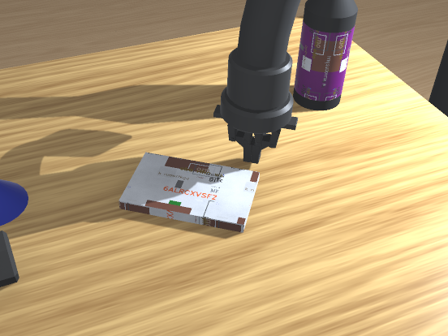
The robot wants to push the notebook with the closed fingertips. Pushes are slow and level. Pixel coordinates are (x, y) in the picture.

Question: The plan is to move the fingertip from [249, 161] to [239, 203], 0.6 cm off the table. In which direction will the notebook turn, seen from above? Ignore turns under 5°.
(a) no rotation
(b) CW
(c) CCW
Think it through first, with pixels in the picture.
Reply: In the picture, it goes mostly down.
The center of mass is at [191, 190].
The push's line passes right of the center of mass.
Pushing down, right of the center of mass, turns it clockwise.
Answer: b
